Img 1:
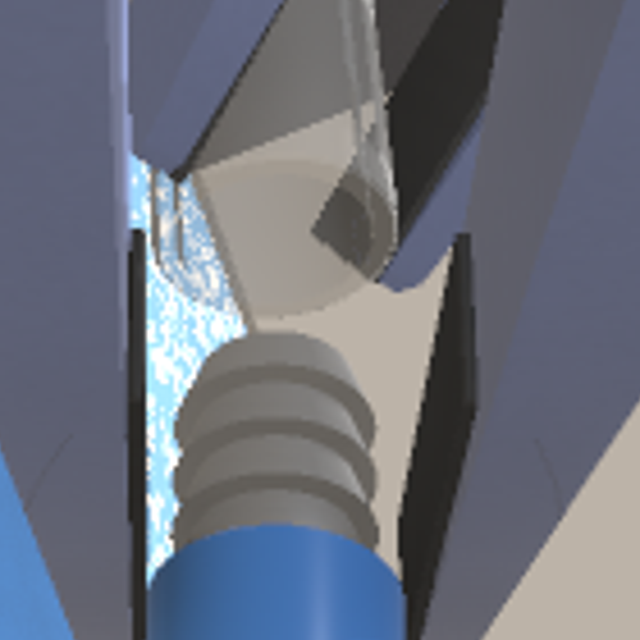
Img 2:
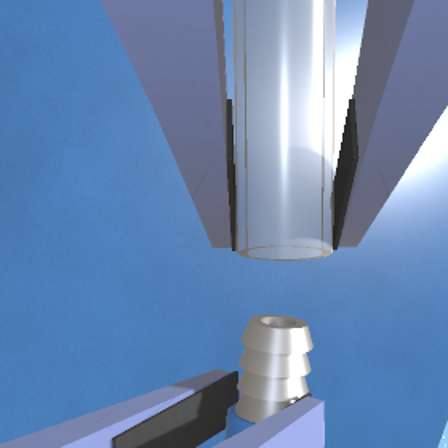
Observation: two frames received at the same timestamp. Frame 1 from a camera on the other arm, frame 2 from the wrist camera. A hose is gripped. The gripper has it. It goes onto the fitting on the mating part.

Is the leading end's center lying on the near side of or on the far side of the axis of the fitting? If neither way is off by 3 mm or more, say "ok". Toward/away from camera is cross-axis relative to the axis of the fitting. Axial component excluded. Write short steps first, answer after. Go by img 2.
Img 2: leading end at [284, 252], fitting at [278, 321]
Img 1: leading end at [275, 242], fitting at [274, 382]
Let g be the gap along the axis, d the offset away from img 2's camera, and s the offset to the right in img 2
s ≈ 0.0 mm
In img 2 it looks 12.1 mm out along the axis: 0.97 g + 0.24 d = 12.1
In img 1 it looks 9.6 mm out along the axis: 0.76 g - 0.52 d - 0.39 s = 9.6
Solving: g = 12.5 mm, d = -0.2 mm
Answer: ok
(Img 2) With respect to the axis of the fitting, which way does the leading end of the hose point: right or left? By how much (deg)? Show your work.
Leading end at [284, 252]
30 mm back along its center line: [284, 76]
If it were straight, that would be at [299, 77]
The difference has a component of 15.4 px left
At about 5.94 px/mm, that's 15.4 / 5.94 = 2.6 mm
Its rear end leans asin(2.6 / 30) = 5° that way, so its leading end points right
Answer: Right, 5°
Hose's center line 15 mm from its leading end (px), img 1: [262, 80]
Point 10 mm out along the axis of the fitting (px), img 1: [274, 269]
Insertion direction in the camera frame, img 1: [-0.03, 0.84, -0.54]
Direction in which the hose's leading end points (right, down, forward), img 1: [0.03, 0.87, -0.49]
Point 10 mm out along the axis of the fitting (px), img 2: [283, 266]
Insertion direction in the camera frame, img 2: [-0.08, 0.98, 0.18]
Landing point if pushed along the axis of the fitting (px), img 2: [278, 321]
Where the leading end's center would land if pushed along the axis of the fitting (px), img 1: [274, 382]
